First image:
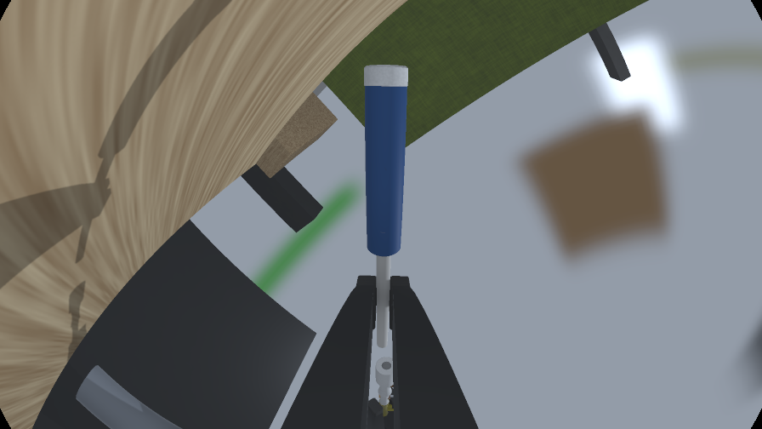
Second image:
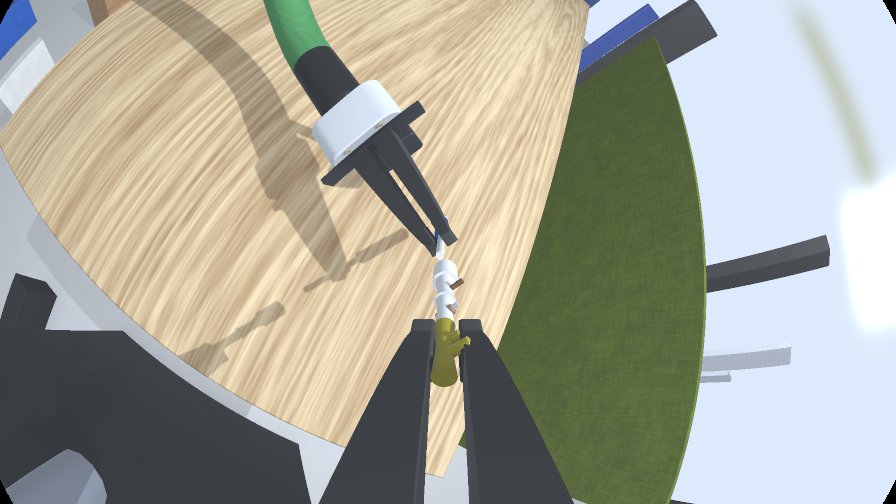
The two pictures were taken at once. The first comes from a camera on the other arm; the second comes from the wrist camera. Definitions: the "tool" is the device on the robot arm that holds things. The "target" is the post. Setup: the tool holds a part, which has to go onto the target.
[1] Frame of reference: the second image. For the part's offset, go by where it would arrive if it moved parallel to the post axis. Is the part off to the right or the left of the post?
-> It's off to the right.

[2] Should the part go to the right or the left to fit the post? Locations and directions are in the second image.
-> It should go to the left.
